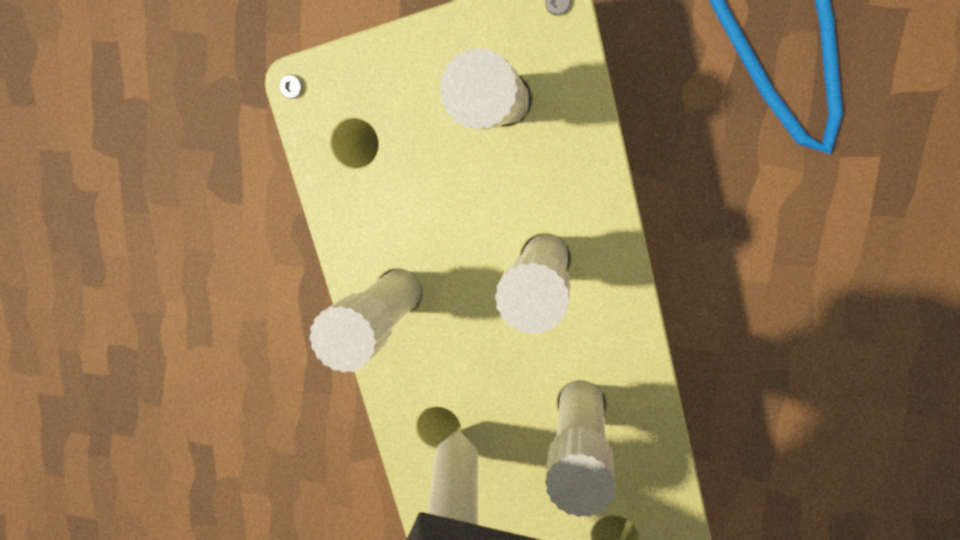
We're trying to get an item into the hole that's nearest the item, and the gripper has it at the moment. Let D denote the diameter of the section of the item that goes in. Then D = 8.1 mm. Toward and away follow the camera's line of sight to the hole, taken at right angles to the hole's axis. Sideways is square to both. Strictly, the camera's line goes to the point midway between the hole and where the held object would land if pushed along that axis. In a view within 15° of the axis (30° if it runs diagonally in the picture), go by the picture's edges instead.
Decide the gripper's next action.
Swing the item's rear end 10° left, pivoting on its tip. Shift the item 4.0 mm left. Then push it straight in.
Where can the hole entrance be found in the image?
[438, 428]
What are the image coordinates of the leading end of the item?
[457, 436]
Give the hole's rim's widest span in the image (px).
45 px
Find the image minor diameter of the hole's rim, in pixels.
40 px
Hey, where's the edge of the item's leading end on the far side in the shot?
[455, 440]
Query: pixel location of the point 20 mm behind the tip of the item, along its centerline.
[453, 499]
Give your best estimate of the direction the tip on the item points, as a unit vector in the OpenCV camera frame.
[0.00, -0.28, 0.96]
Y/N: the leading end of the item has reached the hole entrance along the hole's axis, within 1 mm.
yes
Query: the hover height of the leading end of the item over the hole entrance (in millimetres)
0.3 mm
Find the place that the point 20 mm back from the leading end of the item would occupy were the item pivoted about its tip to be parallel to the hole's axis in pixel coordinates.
[433, 492]
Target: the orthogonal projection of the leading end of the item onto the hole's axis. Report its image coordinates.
[438, 429]
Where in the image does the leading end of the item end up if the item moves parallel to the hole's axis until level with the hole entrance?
[457, 435]
